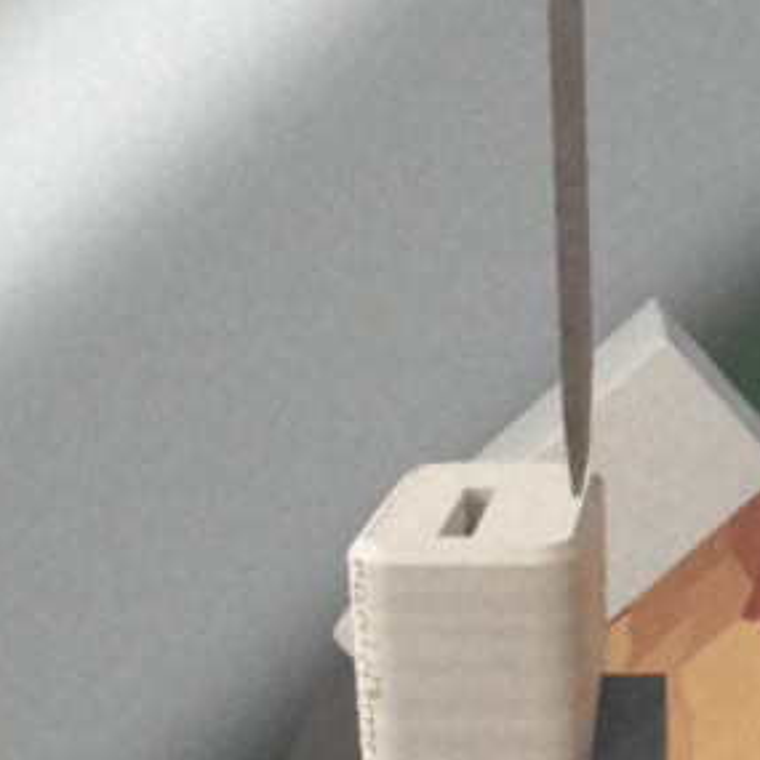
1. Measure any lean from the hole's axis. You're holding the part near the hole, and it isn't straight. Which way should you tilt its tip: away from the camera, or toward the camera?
toward

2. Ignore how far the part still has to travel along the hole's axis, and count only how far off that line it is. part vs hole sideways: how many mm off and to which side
10.3 mm, right

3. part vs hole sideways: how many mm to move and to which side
10.3 mm, left
